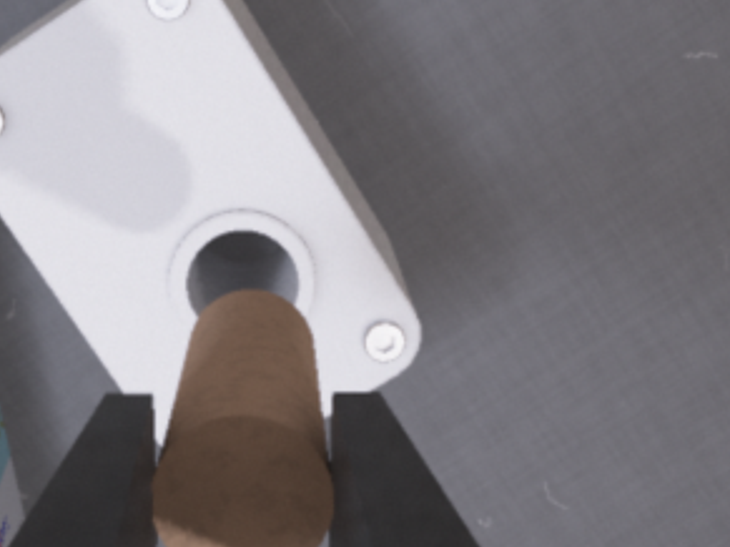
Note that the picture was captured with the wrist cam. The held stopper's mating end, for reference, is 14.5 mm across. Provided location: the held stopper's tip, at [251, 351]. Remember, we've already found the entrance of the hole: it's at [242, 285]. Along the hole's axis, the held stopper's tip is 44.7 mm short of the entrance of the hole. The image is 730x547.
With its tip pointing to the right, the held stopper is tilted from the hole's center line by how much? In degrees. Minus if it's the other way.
1

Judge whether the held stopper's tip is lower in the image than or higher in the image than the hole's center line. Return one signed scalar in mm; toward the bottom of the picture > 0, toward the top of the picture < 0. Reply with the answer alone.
-4.6

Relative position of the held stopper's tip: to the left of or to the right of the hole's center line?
right

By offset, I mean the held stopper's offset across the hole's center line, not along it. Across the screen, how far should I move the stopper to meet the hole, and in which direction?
0.9 mm to the left

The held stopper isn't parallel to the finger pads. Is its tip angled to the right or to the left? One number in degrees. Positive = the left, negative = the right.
-1
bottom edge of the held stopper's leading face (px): [251, 411]
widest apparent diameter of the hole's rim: 114 px
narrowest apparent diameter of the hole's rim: 110 px
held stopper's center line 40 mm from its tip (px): [242, 489]
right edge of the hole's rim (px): [299, 285]
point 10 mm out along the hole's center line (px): [242, 305]
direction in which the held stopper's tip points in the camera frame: [0.04, -0.36, 0.93]
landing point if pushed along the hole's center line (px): [249, 252]
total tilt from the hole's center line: 1°
